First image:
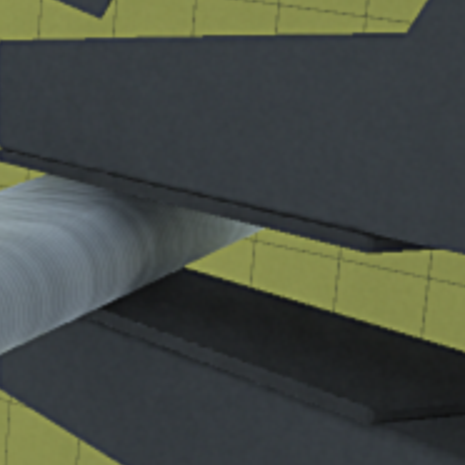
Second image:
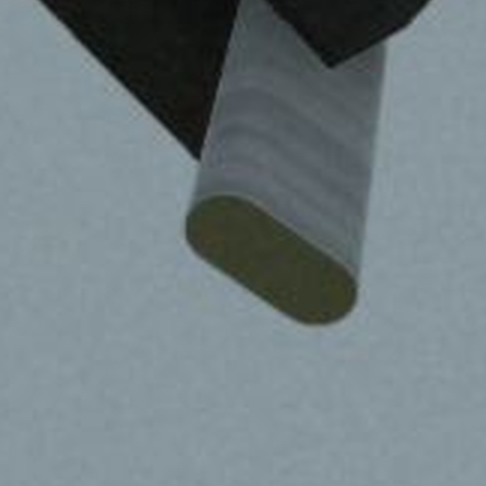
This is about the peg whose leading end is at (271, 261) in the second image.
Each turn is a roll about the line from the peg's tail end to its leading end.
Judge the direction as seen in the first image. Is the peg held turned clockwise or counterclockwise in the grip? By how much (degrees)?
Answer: 4 degrees counterclockwise
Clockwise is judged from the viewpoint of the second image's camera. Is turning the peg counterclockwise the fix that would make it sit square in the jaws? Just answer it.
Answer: Yes
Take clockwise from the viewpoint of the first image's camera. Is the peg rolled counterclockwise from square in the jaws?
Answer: Yes
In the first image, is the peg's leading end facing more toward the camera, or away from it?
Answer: Away
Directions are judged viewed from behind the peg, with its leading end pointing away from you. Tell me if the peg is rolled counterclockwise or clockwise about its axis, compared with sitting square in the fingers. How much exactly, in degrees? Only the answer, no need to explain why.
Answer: 4 degrees counterclockwise
